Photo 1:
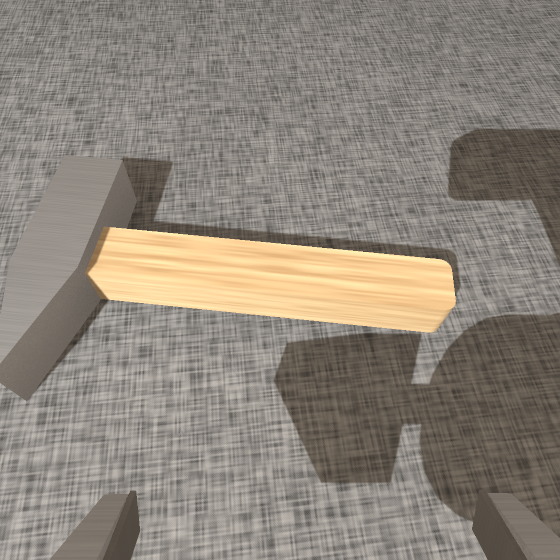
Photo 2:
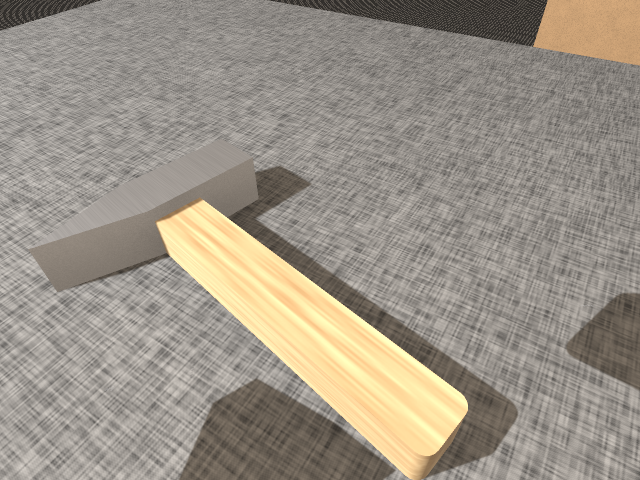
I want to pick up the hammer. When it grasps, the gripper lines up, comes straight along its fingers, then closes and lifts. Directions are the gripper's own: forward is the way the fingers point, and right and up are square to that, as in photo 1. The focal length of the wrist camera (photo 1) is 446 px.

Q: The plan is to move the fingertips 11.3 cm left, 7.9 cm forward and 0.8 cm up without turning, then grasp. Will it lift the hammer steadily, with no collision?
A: No.

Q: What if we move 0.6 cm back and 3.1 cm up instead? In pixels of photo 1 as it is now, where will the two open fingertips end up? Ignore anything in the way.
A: [118, 416] and [508, 416]

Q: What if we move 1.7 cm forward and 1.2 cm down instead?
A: [158, 498] and [443, 497]

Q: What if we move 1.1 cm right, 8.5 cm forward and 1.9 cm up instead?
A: [220, 309] and [419, 310]

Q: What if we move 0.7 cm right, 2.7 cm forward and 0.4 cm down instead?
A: [188, 451] and [458, 450]
